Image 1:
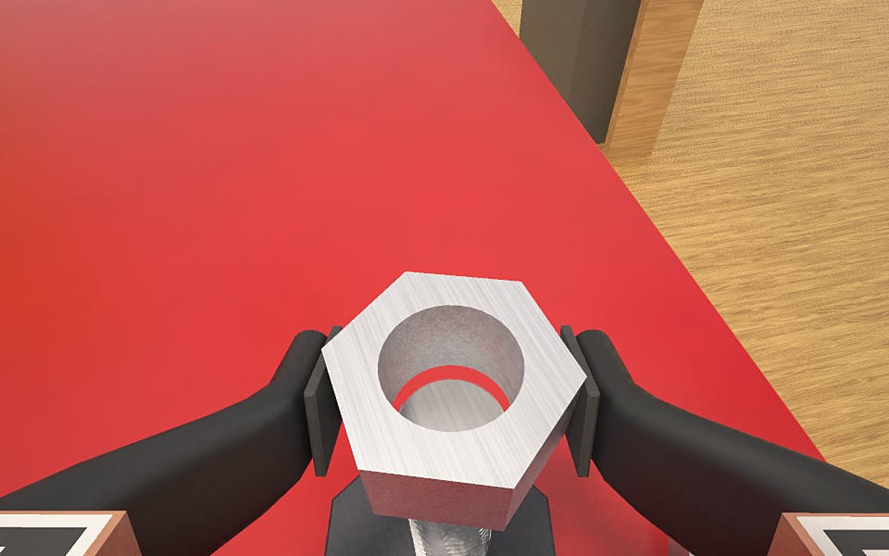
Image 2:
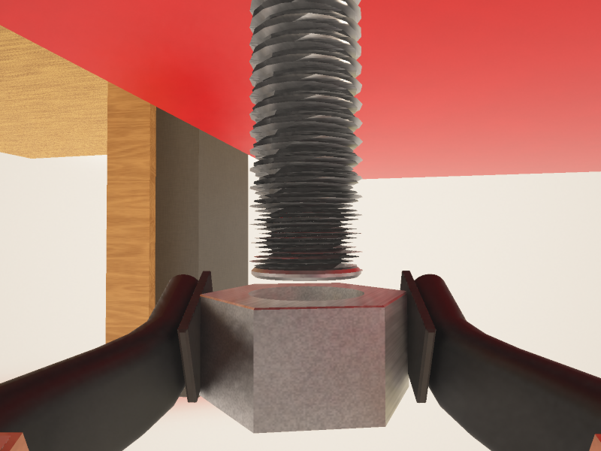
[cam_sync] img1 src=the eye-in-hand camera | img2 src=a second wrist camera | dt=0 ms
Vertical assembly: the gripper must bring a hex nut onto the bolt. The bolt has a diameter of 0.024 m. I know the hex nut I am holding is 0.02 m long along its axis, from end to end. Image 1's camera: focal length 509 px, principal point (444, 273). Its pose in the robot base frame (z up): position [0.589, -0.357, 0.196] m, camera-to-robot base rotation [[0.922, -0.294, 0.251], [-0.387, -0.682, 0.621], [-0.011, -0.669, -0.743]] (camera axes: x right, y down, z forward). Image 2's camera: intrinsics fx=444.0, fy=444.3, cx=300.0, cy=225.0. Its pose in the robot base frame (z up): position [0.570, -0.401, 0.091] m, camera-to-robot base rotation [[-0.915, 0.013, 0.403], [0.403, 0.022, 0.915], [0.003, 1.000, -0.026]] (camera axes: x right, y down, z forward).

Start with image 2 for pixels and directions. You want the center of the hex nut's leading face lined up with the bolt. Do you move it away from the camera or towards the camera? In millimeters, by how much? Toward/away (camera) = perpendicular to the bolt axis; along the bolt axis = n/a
0.2 mm towards

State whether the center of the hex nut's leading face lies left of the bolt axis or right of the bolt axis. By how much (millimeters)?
0.0 mm
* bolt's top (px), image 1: (451, 427)
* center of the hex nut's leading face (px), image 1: (451, 418)
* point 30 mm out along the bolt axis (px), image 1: (451, 342)
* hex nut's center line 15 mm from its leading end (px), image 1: (451, 379)
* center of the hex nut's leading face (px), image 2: (306, 292)
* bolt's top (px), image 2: (306, 275)
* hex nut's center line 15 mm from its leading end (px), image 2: (306, 364)
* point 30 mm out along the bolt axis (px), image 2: (306, 420)
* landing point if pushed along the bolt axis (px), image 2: (306, 275)
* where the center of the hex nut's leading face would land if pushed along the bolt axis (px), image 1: (451, 426)
